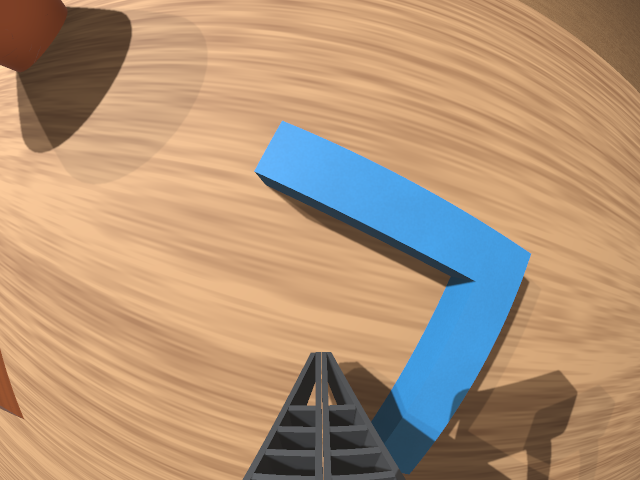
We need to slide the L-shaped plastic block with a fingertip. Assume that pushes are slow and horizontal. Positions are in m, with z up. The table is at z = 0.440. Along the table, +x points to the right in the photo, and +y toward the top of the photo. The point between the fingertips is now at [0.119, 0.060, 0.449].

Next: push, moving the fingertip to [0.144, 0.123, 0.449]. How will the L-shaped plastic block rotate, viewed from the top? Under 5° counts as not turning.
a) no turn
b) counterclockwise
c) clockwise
c
